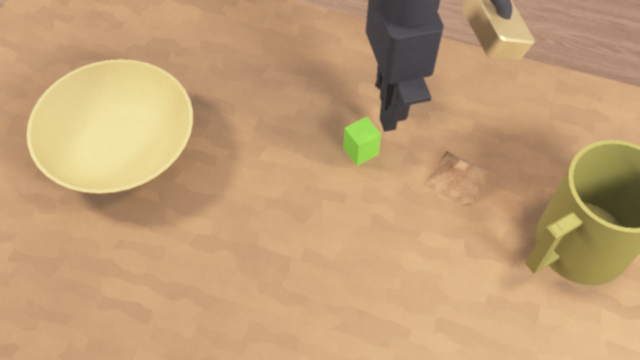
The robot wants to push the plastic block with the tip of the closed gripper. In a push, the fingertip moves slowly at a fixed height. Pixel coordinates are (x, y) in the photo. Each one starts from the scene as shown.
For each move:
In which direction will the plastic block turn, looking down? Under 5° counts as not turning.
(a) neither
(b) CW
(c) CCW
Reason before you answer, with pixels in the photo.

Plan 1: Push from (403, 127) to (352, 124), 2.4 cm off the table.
Center of mass: (361, 141)
Looking along the push, its line passes 1.5 cm right of the center of mass.
Pushing on the right turns it counterclockwise.
Answer: c

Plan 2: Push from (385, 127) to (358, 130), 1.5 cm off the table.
Center of mass: (361, 141)
Looking along the push, its line passes 1.5 cm right of the center of mass.
Pushing on the right turns it counterclockwise.
Answer: c

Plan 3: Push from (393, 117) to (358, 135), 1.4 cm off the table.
Center of mass: (361, 141)
Looking along the push, its line passes 1.0 cm right of the center of mass.
Pushing on the right turns it counterclockwise.
Answer: c
